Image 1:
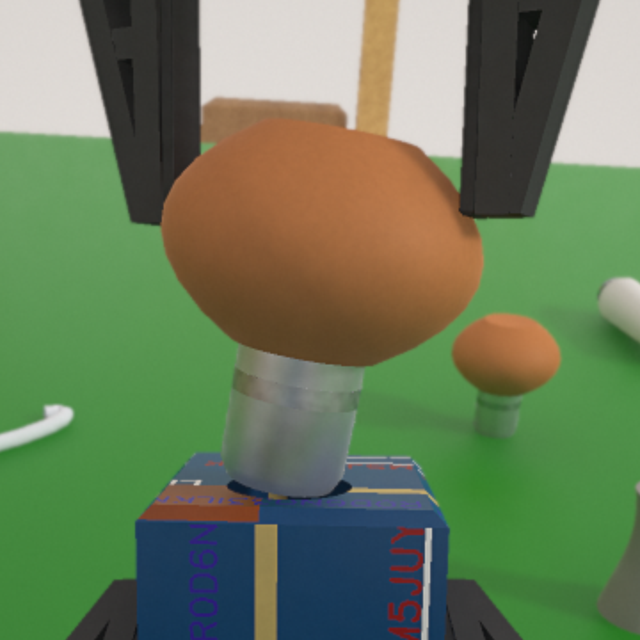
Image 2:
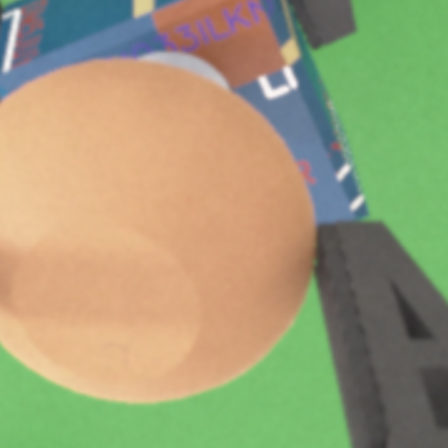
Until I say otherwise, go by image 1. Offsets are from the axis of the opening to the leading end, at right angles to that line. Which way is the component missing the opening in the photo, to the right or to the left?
It's missing it to the left.
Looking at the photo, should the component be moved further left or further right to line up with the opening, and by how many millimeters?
Further right, 1.1 mm
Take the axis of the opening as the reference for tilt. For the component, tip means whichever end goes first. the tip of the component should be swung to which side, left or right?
right
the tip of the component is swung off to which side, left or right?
left
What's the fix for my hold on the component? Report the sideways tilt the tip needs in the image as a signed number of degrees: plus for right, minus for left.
10°
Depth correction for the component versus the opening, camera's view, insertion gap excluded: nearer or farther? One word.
farther
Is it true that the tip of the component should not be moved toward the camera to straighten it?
No
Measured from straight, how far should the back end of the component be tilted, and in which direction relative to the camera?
5°, away from the camera
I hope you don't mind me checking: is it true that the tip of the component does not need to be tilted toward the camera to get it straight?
No
